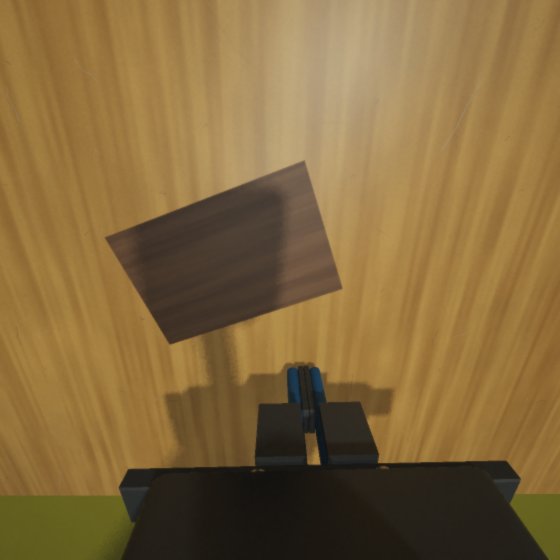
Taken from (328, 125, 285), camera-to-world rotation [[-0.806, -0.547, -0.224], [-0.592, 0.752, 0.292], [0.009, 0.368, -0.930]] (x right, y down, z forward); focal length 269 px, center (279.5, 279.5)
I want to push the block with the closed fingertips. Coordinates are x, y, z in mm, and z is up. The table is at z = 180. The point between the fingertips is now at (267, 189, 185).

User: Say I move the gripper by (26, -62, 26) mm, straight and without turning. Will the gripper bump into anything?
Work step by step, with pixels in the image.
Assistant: Path of the gripper's tip: (303, 375) to (372, 256)
Height above the table: 5 mm to 31 mm
After 55 mm, a finger hits the block at (312, 298).
Answer: Yes

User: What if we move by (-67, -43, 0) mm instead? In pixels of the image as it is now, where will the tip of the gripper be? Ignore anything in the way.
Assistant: (470, 383)

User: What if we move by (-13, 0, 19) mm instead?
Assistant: (331, 423)
